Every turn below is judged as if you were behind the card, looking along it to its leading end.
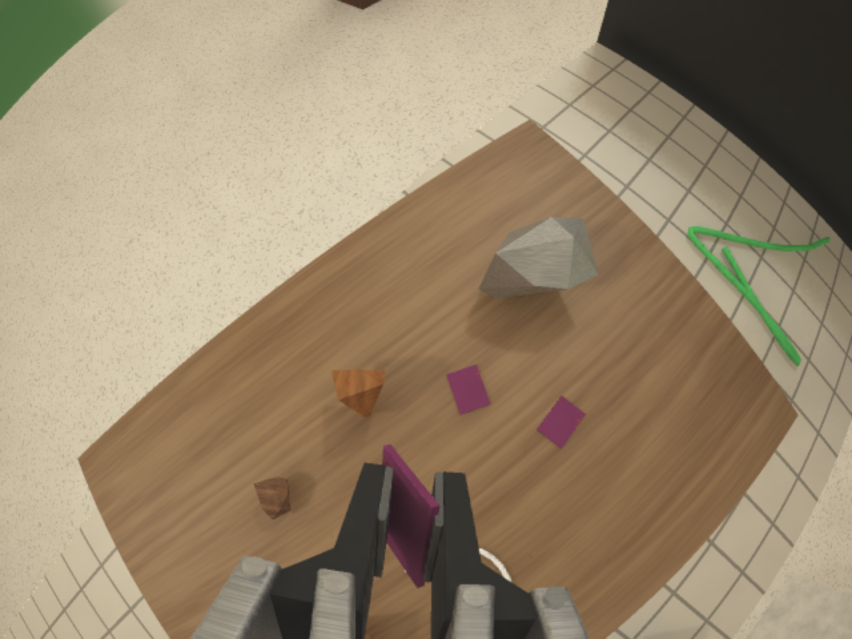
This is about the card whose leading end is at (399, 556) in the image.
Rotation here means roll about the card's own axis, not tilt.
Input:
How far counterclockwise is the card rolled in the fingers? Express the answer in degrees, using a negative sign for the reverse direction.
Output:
32
